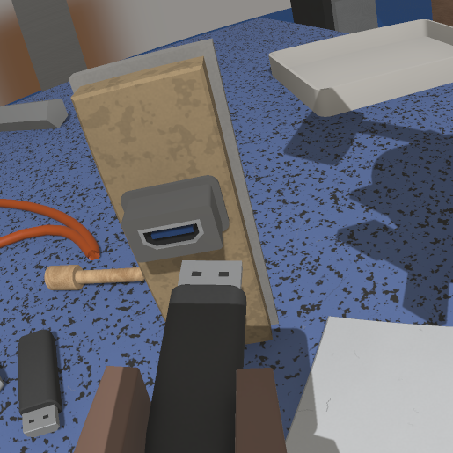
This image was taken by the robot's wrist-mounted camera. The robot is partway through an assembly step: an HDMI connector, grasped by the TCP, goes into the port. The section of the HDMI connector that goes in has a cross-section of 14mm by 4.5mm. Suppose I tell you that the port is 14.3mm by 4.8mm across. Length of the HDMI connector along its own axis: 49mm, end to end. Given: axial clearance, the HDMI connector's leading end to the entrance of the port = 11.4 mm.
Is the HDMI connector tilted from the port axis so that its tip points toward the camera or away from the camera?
toward
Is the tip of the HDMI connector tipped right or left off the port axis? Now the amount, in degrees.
4° right
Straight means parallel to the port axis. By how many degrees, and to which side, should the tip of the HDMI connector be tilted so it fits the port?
4° to the left
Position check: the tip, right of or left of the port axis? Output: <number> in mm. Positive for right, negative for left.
10.5
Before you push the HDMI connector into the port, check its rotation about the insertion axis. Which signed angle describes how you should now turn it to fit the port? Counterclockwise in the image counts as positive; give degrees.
+8°
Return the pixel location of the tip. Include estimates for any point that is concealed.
(212, 266)
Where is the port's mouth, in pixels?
(172, 235)
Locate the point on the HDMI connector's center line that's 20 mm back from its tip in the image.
(204, 338)
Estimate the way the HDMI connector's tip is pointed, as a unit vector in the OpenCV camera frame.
[0.03, -0.60, 0.80]
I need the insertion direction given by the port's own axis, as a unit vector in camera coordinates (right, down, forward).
[-0.06, -0.48, 0.87]
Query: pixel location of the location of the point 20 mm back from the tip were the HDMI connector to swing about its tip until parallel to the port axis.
(212, 330)
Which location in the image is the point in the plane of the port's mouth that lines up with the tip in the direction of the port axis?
(213, 236)
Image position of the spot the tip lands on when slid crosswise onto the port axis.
(168, 264)
